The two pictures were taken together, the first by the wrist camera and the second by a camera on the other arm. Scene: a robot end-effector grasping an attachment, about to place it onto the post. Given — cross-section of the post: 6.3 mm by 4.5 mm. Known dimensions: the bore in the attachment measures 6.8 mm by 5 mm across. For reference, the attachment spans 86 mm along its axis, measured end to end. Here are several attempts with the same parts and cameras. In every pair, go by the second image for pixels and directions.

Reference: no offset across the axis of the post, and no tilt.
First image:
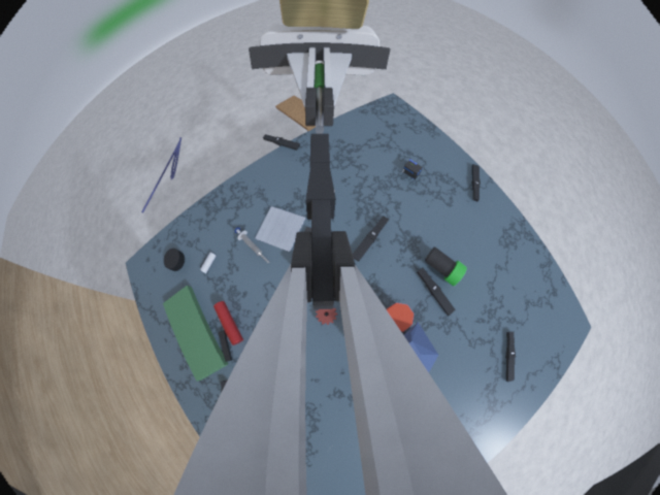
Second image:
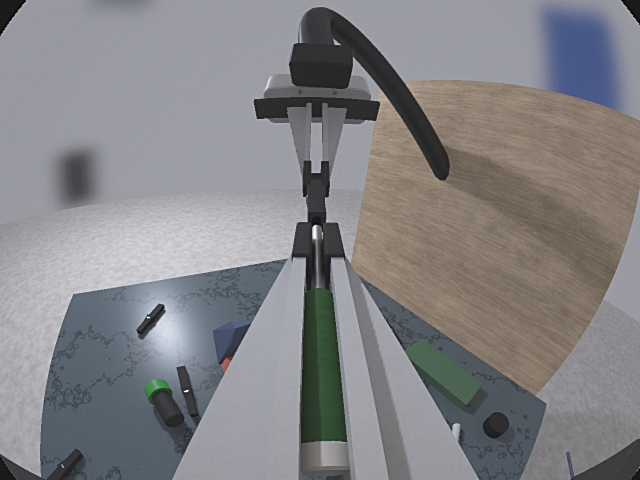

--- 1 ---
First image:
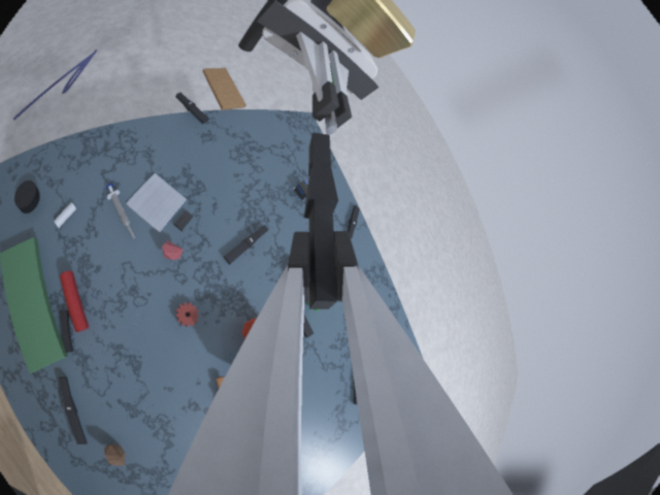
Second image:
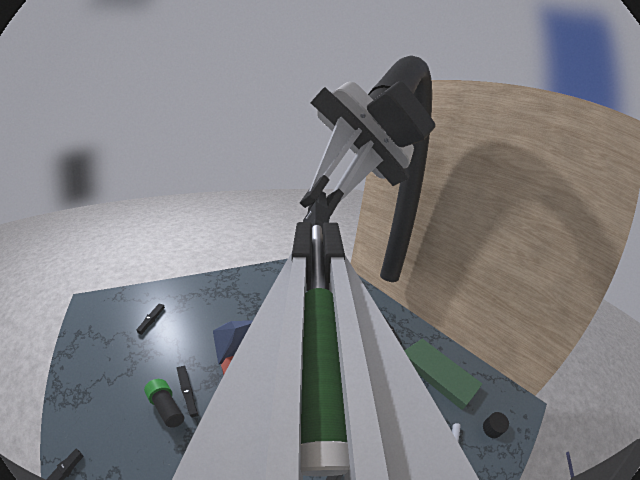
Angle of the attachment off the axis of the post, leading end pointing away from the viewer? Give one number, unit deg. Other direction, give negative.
-2

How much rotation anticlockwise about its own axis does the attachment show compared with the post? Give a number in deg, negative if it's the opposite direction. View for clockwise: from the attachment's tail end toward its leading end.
32

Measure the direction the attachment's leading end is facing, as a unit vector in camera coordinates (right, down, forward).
[0.02, 0.46, -0.89]

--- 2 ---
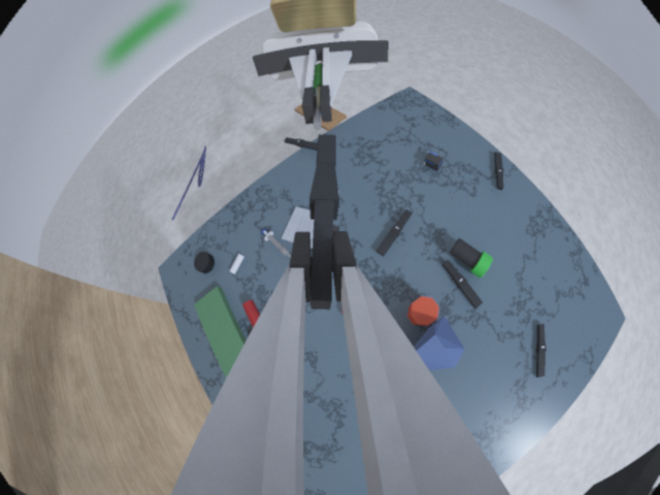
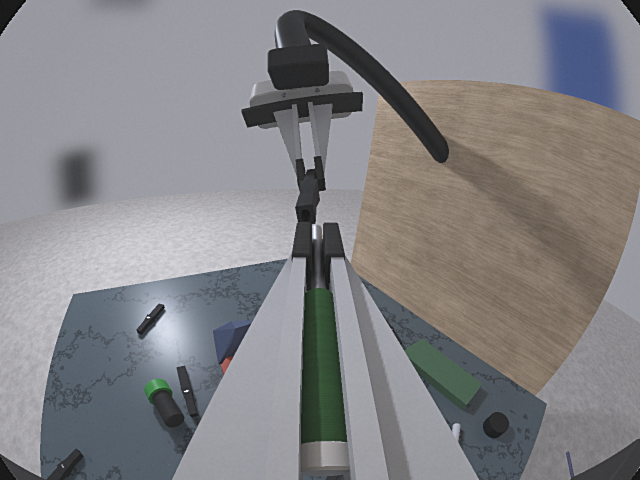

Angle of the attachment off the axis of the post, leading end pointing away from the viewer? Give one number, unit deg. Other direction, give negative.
1

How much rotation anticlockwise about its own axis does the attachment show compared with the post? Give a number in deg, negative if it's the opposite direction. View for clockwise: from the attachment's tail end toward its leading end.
-9

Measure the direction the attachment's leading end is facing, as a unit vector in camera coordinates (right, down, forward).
[0.00, 0.50, -0.87]

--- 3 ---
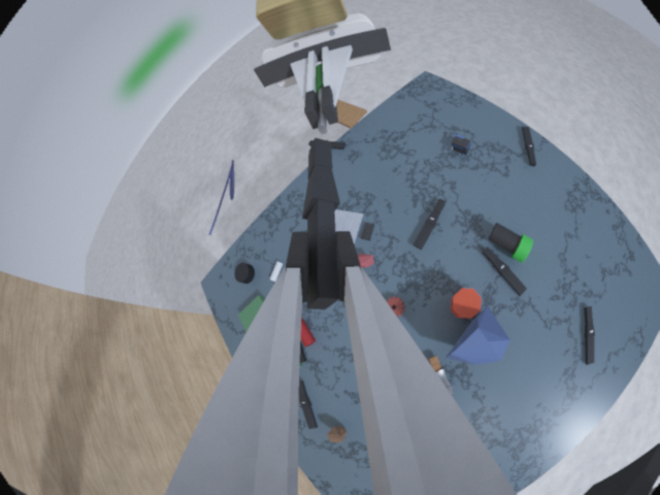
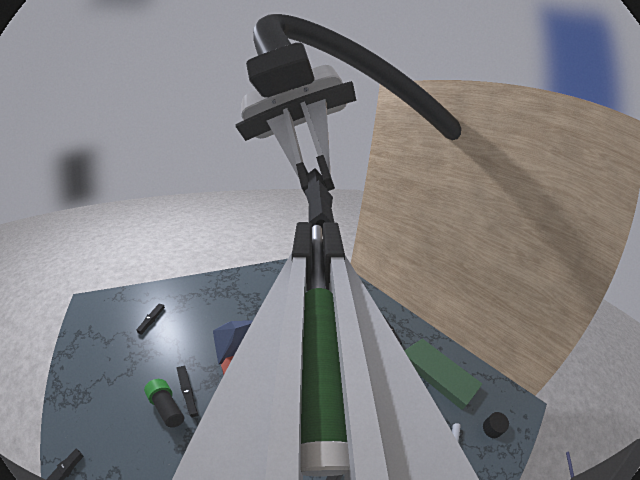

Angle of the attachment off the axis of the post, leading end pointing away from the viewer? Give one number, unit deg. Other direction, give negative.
4

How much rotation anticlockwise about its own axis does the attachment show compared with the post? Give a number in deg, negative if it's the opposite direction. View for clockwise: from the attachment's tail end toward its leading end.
-40

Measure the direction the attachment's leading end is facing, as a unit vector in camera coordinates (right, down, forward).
[0.05, 0.54, -0.84]

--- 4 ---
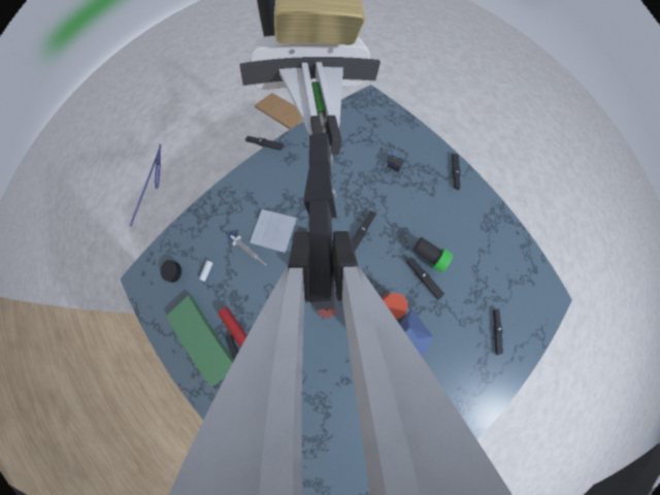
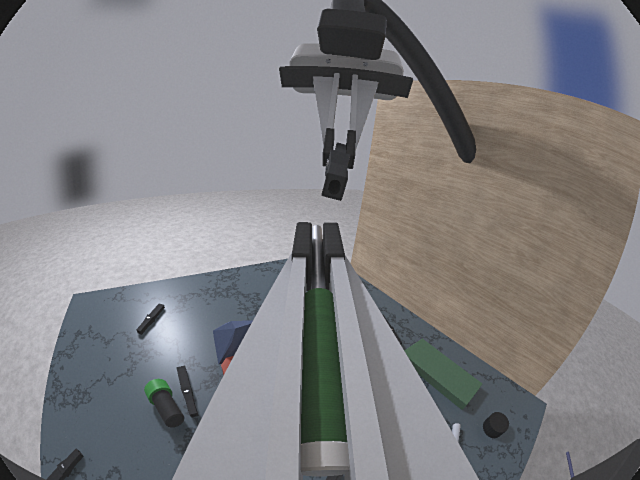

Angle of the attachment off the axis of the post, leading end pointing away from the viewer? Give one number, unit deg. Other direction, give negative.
3

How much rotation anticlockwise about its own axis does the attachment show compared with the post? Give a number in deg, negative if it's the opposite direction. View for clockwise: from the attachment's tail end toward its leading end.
12

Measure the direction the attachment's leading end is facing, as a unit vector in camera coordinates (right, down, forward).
[-0.08, 0.54, -0.84]

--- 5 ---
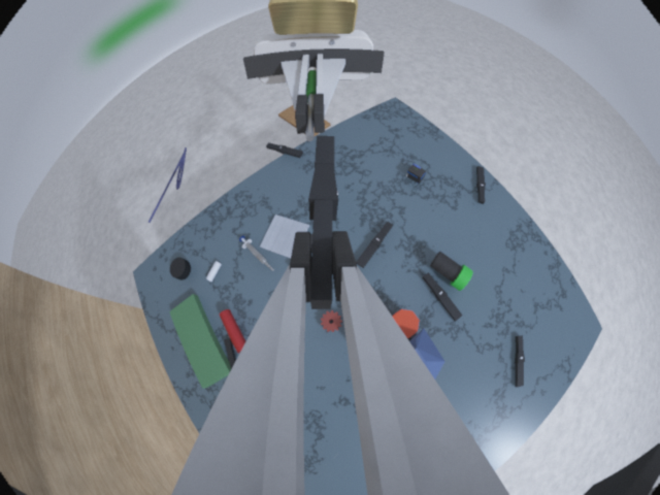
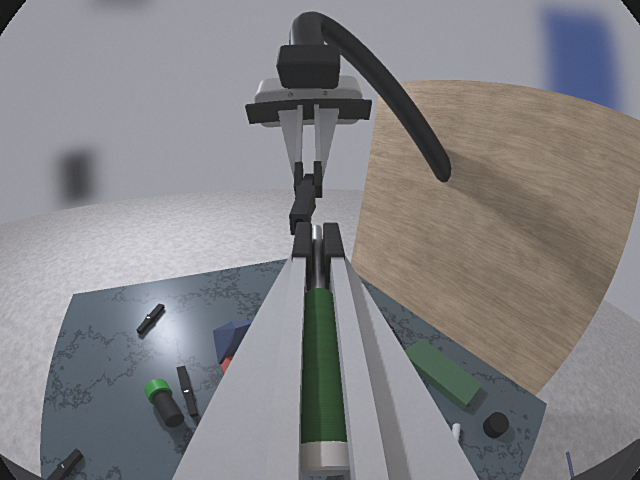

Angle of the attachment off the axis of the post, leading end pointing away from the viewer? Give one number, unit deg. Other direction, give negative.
0

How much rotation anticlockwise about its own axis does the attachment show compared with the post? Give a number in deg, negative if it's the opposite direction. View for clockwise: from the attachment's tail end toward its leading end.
-3

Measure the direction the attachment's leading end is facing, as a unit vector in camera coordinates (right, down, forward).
[-0.01, 0.49, -0.87]
